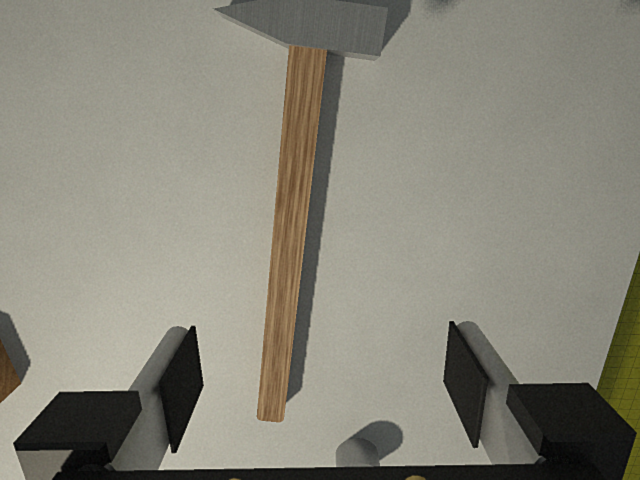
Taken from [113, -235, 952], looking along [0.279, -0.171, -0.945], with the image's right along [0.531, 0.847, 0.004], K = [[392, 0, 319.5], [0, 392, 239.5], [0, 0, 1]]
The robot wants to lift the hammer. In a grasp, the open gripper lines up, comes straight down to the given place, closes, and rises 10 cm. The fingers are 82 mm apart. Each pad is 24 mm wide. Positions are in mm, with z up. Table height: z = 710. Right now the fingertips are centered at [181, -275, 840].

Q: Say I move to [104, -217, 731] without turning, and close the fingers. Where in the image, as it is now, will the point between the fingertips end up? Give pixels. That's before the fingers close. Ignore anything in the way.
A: [337, 69]

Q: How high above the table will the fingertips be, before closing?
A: 21 mm

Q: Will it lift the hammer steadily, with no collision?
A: No

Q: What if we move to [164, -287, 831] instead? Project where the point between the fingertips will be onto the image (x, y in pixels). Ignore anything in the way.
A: [269, 319]

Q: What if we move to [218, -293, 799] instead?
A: [331, 374]
